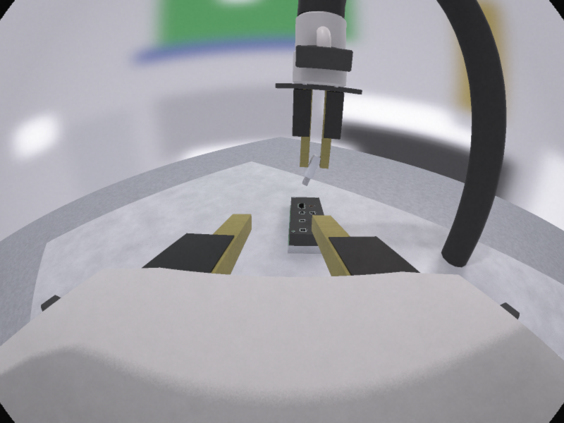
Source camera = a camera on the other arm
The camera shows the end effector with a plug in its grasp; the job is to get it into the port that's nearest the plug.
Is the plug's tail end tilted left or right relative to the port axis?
right

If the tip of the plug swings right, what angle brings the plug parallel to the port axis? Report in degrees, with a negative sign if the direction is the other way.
+22

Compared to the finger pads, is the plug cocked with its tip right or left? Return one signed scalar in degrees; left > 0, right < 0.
+20
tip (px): [304, 184]

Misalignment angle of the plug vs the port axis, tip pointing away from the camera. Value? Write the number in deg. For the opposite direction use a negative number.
+1
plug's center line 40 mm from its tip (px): [316, 157]
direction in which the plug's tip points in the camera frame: [-0.36, 0.83, 0.44]
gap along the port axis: 68 mm

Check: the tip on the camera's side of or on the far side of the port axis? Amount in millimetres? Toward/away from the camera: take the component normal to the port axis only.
Unclear from this view: somewhere between 1 mm to the far side and 14 mm to the far side. I'd look again from closer, or from another side.
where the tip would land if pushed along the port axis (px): [302, 229]

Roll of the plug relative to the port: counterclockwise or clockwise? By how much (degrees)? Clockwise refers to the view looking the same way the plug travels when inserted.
Can't tell exactly from this view: somewhere between 19° clockwise and 59° counterclockwise. A closer look or another angle would help.
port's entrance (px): [302, 230]
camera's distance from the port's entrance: 31.0 cm
